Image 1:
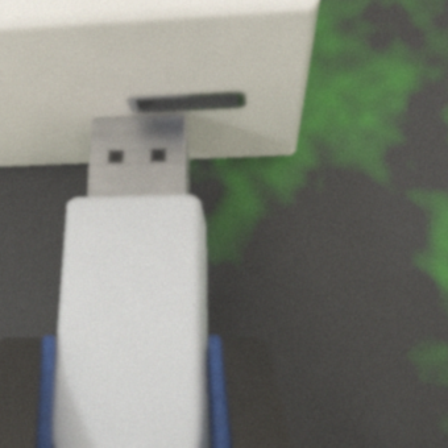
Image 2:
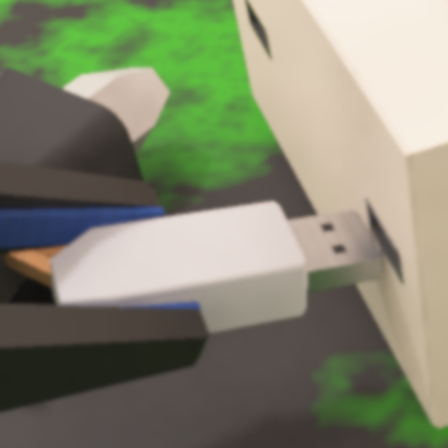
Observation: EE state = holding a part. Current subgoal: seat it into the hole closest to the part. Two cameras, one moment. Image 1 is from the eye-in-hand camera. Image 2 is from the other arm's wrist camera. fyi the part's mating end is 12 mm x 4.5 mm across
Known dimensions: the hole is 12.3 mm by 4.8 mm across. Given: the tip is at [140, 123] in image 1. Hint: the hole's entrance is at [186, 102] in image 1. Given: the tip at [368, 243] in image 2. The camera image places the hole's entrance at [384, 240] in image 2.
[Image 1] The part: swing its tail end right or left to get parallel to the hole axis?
right

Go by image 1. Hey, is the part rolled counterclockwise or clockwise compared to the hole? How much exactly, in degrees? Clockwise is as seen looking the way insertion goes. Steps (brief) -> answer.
Across its tip, its midline runs from [95, 124] to [187, 121]
Matched to the hole, that would run from [94, 124] to [187, 121]
So it's rolled about 1° counterclockwise
Final answer: counterclockwise, 1°

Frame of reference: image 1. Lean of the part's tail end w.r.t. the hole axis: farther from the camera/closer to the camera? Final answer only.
closer

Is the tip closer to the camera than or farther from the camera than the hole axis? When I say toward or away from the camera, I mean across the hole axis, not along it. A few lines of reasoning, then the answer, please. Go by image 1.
Image 1: tip at [140, 123], hole at [186, 102]
Image 2: tip at [368, 243], hole at [384, 240]
Let g be the gap along the axis, d the offset away from image 1's camera, and s the offset to the right in image 1
s ≈ -5.8 mm
In image 1 it looks 2.5 mm out along the axis: 0.95 g + 0.31 d + 0.01 s = 2.5
In image 2 it looks -0.3 mm across the axis (down is positive): 0.65 d + 0.76 s = -0.3
Solving: g = 0.6 mm, d = 6.3 mm
Final answer: farther

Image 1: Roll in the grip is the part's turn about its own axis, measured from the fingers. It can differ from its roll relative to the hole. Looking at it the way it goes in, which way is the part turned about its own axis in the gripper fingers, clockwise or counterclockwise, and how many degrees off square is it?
10° counterclockwise

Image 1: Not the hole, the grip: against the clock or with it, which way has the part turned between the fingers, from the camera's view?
against
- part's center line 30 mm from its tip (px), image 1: [133, 363]
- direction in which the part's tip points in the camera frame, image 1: [0.05, -0.86, 0.51]
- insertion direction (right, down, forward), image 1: [0.00, -0.94, 0.35]
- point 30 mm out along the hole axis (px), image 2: [178, 309]
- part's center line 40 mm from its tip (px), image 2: [91, 291]
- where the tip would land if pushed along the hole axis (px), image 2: [372, 242]
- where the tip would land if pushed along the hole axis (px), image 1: [140, 118]

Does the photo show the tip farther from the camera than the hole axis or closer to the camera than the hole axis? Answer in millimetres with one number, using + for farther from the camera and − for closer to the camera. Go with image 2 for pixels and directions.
8.6

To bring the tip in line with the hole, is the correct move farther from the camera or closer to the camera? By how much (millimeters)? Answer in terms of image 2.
closer, 8.6 mm

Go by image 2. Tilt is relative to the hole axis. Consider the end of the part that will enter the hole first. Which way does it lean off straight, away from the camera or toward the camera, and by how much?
Away from the camera, 7°

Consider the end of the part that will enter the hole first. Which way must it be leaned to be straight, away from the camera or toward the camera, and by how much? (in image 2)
Toward the camera, 7°

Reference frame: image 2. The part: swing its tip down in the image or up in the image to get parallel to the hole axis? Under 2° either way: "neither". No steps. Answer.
up

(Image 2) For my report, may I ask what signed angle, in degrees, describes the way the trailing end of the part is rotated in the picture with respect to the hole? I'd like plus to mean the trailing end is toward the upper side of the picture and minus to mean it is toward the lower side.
+8°
